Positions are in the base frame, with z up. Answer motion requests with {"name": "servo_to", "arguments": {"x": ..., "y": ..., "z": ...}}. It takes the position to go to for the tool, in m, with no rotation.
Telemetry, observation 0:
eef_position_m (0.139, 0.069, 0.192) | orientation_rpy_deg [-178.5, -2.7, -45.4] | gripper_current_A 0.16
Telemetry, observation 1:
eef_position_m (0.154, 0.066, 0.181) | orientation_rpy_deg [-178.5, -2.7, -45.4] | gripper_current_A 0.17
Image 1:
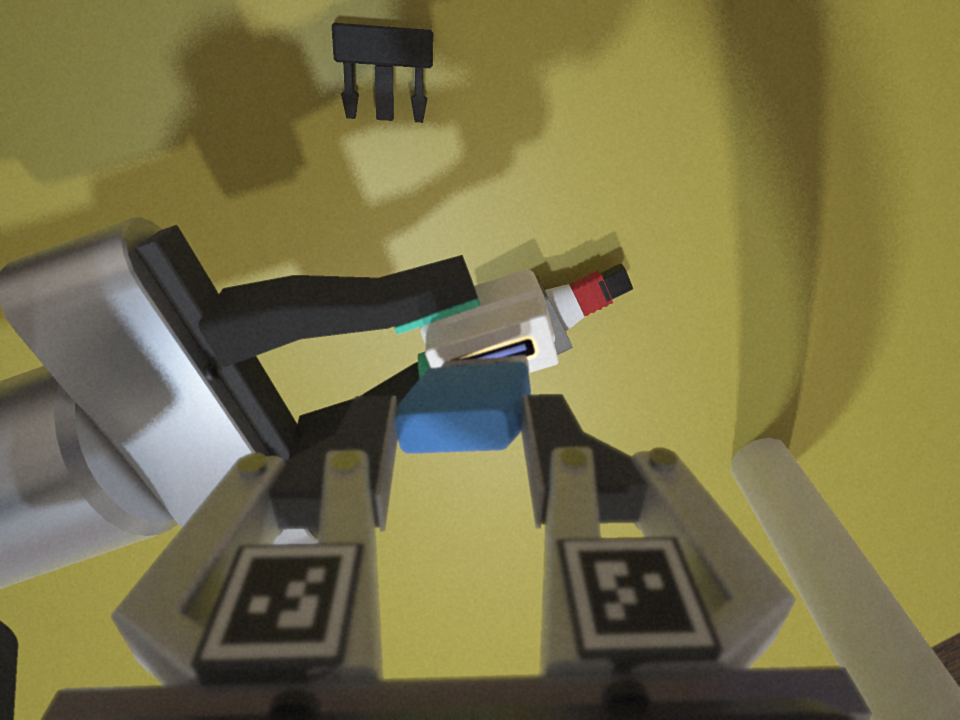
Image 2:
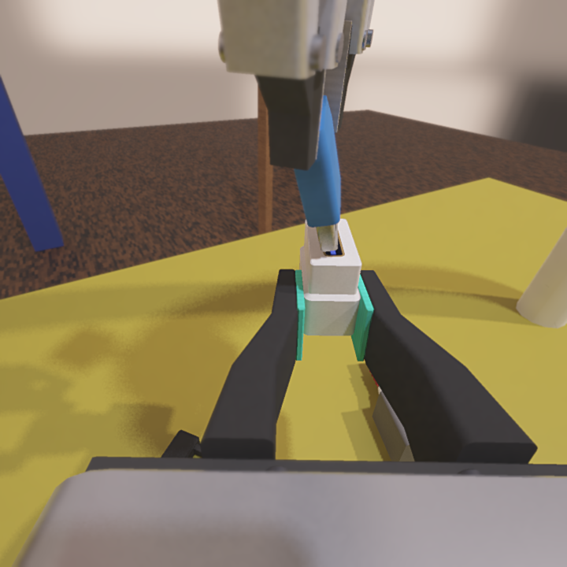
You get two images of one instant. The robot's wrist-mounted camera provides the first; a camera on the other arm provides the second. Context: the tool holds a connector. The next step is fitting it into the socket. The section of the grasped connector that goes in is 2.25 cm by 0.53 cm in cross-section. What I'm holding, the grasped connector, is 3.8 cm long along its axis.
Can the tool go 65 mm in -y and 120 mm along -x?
{"name": "servo_to", "arguments": {"x": 0.034, "y": 0.001, "z": 0.181}}
